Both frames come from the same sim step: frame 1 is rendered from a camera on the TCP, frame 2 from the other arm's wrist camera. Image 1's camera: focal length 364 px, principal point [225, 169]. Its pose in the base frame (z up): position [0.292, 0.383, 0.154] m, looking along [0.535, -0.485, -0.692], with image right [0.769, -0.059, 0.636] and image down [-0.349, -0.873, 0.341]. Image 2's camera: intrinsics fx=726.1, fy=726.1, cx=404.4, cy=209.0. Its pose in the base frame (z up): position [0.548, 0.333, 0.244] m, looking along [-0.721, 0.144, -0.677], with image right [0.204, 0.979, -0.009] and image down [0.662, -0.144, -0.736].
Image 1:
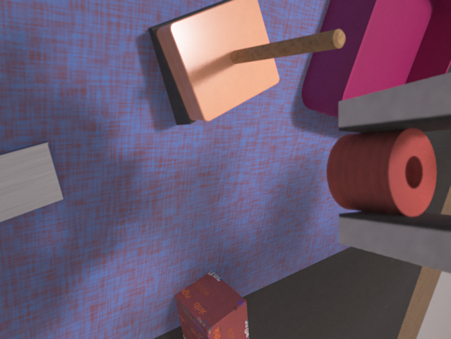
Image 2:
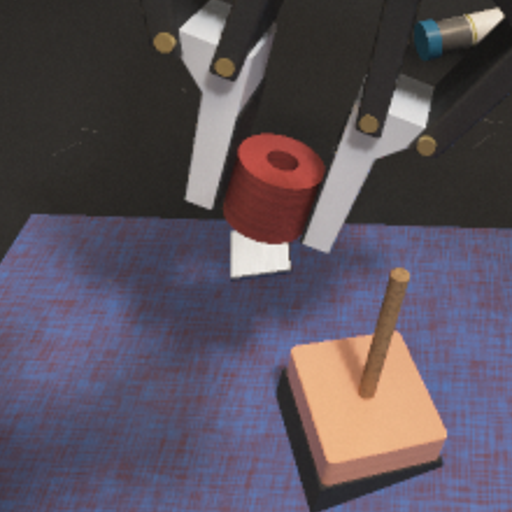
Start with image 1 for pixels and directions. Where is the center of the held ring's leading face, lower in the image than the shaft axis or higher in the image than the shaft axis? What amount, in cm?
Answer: lower, 4.31 cm
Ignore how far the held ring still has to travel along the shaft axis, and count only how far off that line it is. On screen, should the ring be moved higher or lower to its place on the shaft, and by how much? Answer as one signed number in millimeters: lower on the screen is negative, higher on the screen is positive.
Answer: +43.1 mm
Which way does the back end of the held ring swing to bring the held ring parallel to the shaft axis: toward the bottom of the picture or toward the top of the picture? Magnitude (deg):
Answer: down, 8°
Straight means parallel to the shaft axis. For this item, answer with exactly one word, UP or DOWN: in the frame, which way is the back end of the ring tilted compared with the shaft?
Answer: UP
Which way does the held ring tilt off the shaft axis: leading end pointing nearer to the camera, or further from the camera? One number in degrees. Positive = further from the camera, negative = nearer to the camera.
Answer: +1
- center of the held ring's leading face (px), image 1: [351, 171]
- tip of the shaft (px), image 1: [341, 38]
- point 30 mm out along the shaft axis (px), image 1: [436, 21]
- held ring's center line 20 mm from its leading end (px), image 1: [411, 172]
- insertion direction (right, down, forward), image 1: [-0.58, -0.14, 0.81]
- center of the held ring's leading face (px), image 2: [264, 216]
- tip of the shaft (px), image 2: [401, 272]
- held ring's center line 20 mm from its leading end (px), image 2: [282, 162]
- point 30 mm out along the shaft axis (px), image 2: [423, 194]
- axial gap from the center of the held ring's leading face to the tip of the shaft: 0.91 cm
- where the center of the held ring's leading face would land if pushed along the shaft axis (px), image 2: [261, 239]
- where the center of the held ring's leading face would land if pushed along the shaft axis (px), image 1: [328, 168]
